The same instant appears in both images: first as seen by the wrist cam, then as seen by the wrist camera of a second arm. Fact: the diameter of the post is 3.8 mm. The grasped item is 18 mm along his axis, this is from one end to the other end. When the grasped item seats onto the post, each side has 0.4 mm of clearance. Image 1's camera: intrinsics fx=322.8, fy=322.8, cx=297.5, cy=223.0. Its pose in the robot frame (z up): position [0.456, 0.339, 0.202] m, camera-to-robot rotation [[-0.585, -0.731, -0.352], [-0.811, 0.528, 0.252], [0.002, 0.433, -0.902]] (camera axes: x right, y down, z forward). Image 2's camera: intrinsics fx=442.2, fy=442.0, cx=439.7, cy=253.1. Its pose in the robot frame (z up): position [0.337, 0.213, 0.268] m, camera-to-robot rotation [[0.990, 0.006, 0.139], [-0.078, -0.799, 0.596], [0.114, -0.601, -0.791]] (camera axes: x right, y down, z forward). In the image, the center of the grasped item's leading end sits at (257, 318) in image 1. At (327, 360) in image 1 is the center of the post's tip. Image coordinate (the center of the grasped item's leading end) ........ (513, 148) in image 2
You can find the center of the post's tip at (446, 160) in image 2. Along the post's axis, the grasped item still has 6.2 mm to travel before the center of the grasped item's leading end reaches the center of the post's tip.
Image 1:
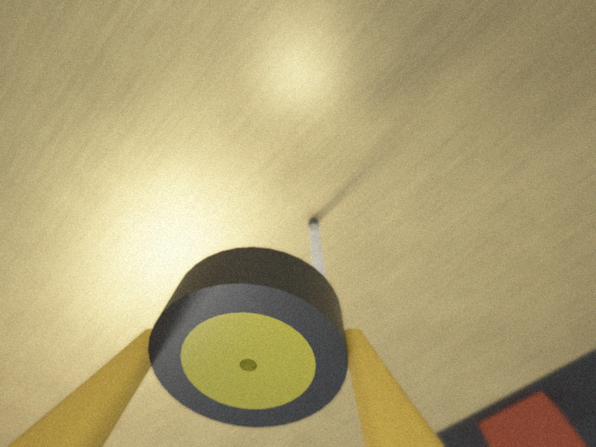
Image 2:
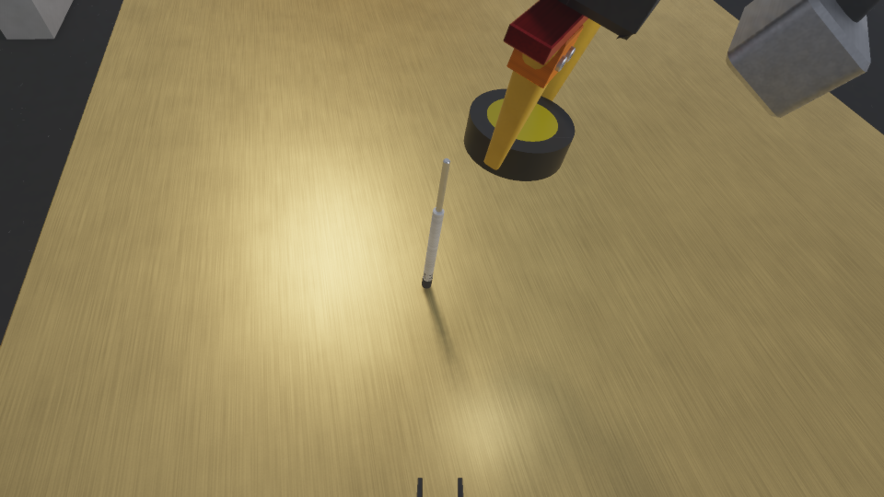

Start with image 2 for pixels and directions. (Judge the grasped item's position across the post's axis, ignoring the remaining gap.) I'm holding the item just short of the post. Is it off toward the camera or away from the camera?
It's off away from the camera.
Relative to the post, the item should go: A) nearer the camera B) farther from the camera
A
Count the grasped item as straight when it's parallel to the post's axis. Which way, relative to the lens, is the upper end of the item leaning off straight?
Away from the lens
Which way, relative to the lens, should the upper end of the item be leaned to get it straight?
Toward the lens
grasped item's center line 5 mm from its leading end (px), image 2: (515, 140)
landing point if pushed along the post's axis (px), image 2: (510, 157)
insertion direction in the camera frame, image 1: [0.00, -0.43, 0.90]
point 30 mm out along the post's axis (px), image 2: (455, 110)
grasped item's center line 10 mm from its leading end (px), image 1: (252, 342)
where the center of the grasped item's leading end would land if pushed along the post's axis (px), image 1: (259, 305)
